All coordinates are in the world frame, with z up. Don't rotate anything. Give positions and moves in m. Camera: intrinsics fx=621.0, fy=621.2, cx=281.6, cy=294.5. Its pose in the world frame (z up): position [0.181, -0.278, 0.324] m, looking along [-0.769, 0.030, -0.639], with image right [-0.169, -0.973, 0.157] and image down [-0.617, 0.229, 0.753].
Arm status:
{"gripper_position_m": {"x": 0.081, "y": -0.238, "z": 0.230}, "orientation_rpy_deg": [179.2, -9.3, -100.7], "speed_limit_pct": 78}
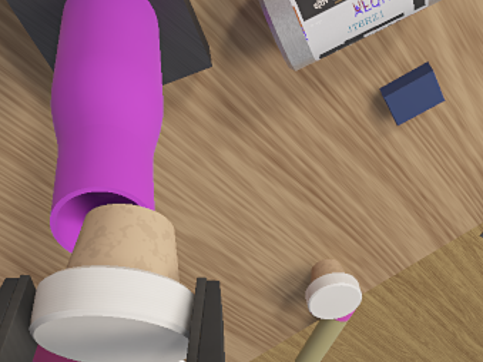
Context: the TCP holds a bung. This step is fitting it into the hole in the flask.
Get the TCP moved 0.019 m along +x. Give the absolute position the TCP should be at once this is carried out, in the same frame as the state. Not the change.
{"x": 0.100, "y": -0.238, "z": 0.230}
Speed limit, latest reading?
78%
